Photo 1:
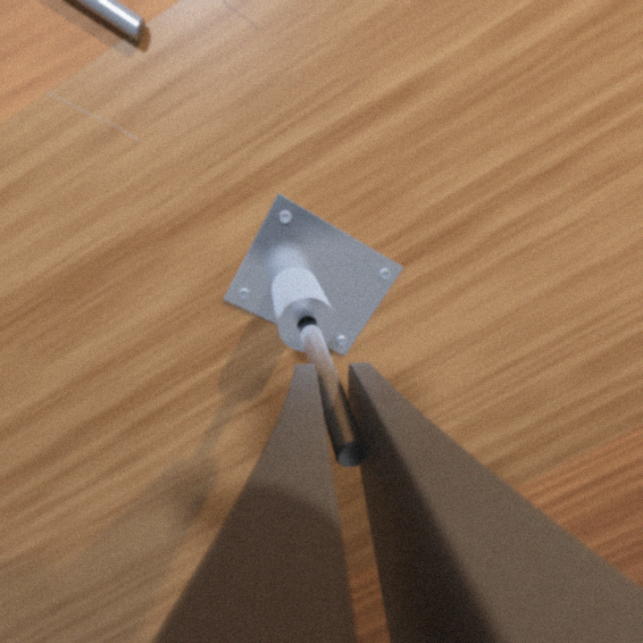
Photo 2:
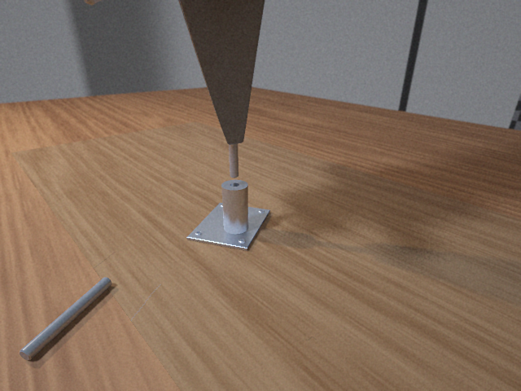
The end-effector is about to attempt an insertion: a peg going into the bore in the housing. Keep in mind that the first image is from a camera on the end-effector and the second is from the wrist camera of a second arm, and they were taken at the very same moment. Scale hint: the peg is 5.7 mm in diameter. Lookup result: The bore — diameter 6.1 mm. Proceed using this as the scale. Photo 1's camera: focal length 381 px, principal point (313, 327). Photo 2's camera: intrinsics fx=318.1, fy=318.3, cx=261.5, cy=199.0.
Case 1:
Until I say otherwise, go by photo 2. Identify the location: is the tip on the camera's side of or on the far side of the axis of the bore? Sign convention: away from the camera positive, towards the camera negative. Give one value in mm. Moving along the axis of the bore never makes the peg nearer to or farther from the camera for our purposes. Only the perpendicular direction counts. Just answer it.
0

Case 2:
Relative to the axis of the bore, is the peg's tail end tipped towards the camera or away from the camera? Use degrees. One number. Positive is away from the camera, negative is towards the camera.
0

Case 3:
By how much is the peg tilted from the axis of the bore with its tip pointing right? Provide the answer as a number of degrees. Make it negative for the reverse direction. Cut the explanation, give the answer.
0
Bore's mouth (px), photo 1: (307, 325)
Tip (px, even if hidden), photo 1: (310, 333)
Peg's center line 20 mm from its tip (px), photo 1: (323, 371)
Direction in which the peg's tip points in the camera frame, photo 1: [-0.15, -0.41, 0.90]
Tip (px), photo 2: (234, 176)
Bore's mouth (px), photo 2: (234, 184)
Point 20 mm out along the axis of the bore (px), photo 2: (233, 155)
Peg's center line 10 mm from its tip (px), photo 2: (233, 161)
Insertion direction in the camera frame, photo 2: [-0.01, 0.90, 0.44]
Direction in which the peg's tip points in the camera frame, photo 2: [-0.01, 0.90, 0.44]
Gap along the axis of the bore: 6 mm
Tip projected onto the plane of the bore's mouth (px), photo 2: (234, 184)
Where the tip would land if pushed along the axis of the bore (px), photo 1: (307, 325)
